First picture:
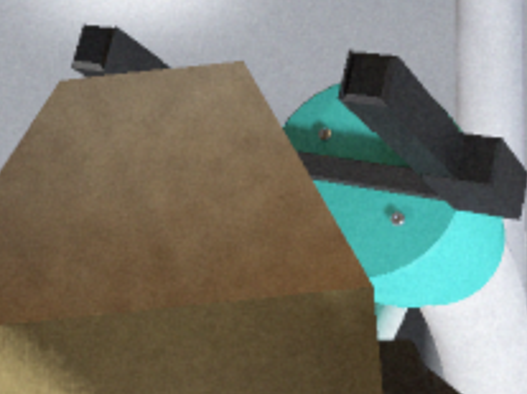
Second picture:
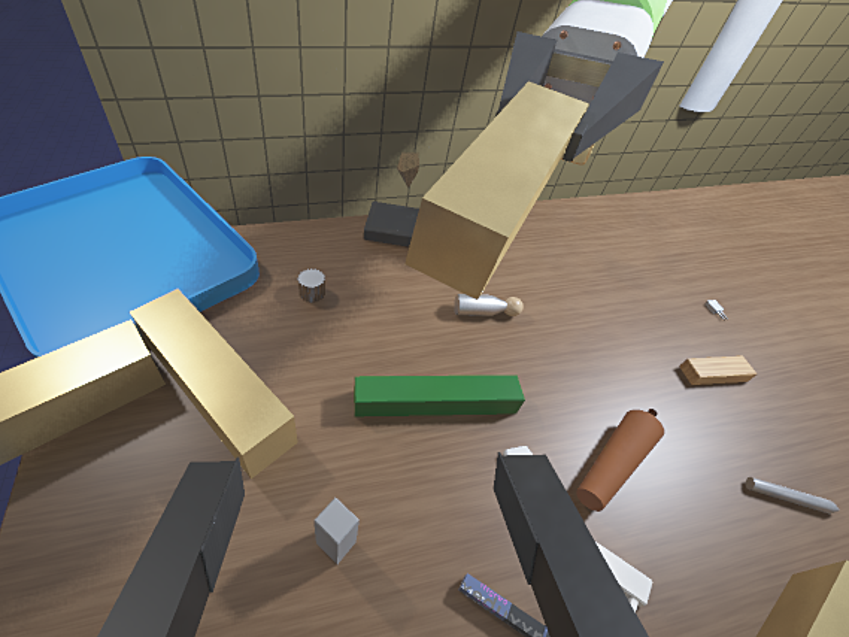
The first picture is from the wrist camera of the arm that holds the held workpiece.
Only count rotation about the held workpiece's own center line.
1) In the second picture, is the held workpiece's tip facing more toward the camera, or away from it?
toward
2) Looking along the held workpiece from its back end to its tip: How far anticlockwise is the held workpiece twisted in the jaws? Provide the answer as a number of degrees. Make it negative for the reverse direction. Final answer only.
6.2
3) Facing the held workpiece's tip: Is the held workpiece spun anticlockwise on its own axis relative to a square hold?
no
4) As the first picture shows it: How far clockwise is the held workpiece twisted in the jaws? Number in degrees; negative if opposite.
-6.2
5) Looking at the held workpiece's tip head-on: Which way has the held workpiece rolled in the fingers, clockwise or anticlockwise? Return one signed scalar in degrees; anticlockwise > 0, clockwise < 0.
-6.2
